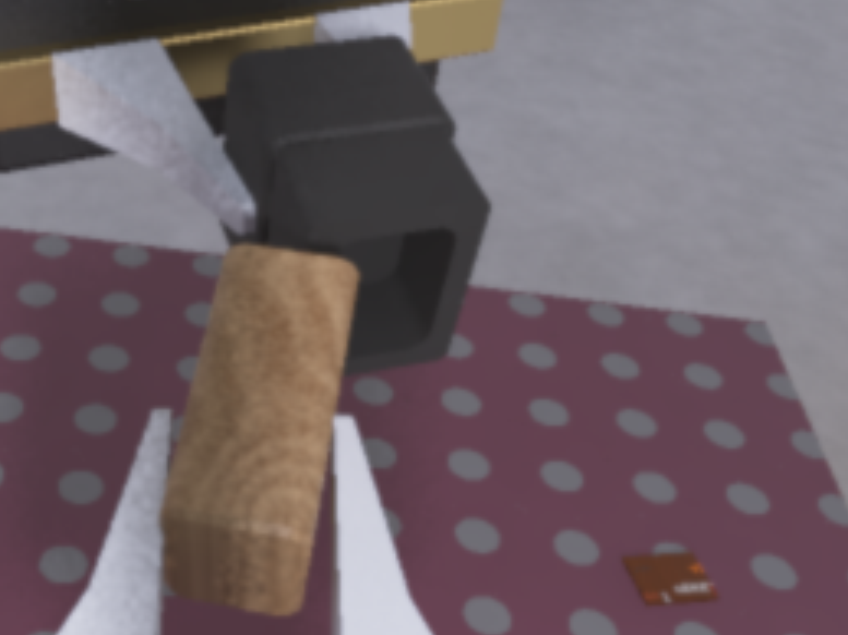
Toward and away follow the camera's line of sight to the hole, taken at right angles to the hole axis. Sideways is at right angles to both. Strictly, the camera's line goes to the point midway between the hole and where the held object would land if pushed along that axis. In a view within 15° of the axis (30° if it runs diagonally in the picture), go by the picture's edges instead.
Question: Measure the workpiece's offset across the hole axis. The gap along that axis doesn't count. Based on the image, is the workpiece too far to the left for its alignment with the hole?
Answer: Yes

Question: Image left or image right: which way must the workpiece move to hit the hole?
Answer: Image right

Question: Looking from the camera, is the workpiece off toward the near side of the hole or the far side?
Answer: Near side

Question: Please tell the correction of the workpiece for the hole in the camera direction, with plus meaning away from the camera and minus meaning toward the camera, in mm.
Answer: +12 mm

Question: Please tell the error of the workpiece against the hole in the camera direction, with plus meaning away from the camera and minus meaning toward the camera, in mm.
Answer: -12 mm

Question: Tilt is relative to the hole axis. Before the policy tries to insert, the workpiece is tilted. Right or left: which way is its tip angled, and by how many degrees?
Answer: Right, 26 degrees
